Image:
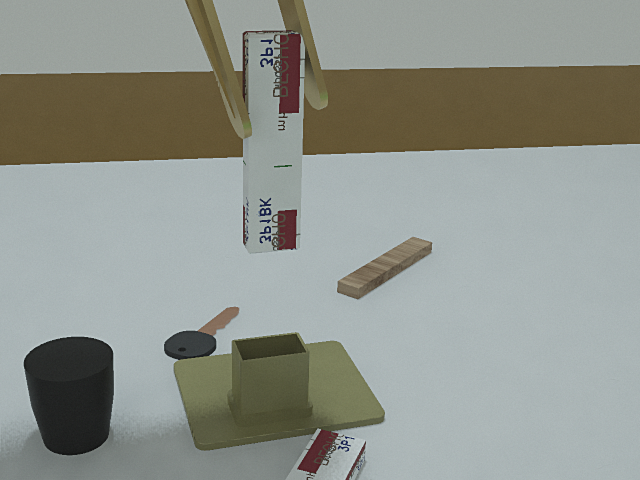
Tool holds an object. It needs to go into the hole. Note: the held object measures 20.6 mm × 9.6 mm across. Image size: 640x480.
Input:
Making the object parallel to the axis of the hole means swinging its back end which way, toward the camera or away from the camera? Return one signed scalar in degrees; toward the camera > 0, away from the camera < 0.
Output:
0

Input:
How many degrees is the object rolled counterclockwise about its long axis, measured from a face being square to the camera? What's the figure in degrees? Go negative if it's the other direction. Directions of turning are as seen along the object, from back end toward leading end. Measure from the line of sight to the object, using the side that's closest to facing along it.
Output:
14

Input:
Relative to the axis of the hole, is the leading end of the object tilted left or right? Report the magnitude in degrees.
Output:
0°

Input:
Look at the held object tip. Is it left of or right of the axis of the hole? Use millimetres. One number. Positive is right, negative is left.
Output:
0

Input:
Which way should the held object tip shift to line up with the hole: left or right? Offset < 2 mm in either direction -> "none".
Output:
none

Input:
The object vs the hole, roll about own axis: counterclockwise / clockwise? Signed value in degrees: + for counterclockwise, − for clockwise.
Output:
0

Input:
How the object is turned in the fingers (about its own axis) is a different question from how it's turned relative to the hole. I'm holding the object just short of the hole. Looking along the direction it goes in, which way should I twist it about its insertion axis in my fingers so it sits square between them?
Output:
Counterclockwise

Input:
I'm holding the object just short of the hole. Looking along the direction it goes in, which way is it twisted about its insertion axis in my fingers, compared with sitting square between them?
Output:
Clockwise

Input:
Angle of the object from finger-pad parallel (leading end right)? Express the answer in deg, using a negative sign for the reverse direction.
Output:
-16

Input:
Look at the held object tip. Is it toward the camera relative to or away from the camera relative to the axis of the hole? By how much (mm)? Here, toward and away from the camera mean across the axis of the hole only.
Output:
toward, 4 mm

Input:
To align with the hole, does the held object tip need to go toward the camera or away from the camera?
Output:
away
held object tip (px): (271, 247)
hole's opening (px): (270, 346)
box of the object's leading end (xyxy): [245, 241, 297, 253]
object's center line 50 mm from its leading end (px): (272, 124)
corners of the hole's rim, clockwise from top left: (234, 341), (296, 333), (306, 352), (242, 360)
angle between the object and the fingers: 17°
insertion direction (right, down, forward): [-0.03, 0.92, 0.40]
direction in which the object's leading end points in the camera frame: [-0.03, 0.92, 0.40]
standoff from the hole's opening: 47 mm
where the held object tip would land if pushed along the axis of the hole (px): (270, 351)
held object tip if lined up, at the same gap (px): (271, 243)
